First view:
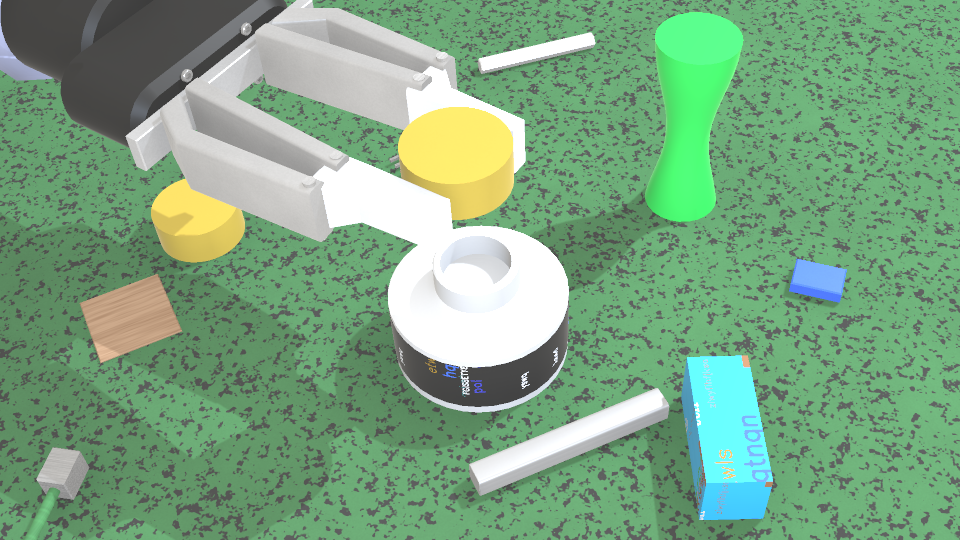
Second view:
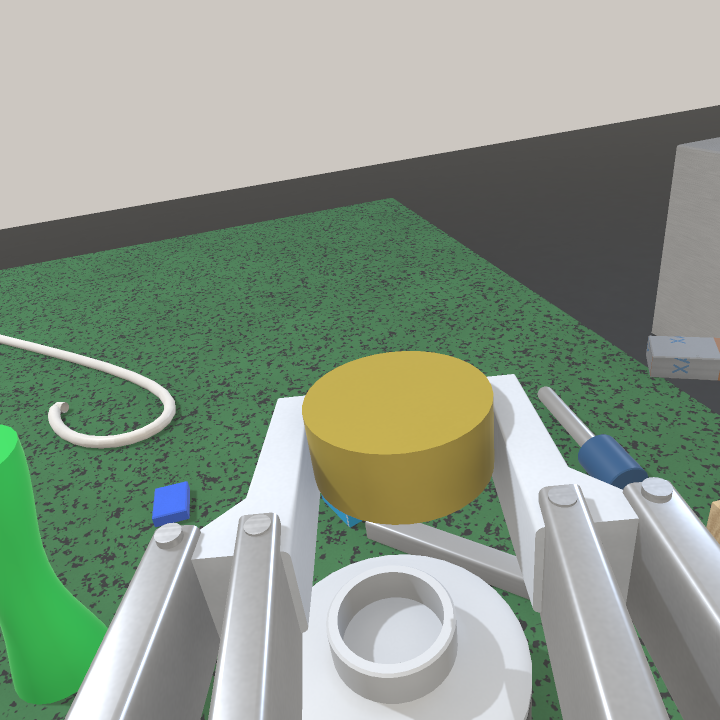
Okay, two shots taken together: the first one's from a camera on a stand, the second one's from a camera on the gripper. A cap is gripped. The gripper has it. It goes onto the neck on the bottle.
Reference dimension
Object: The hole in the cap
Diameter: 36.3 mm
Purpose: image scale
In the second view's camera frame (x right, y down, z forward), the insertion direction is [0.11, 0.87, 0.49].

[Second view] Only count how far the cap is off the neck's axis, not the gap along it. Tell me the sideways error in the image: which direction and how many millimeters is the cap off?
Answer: Right, 7.7 mm
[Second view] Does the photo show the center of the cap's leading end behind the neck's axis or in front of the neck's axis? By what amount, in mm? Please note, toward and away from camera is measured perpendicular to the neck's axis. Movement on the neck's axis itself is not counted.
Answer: 0.3 mm behind
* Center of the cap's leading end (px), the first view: (458, 180)
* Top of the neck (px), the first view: (475, 261)
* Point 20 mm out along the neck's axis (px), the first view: (473, 226)
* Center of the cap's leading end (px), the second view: (403, 461)
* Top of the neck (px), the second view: (390, 614)
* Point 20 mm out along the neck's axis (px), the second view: (382, 561)
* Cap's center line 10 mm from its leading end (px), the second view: (399, 425)
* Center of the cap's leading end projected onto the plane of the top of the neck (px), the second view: (418, 610)
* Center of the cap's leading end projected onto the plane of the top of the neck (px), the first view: (466, 274)
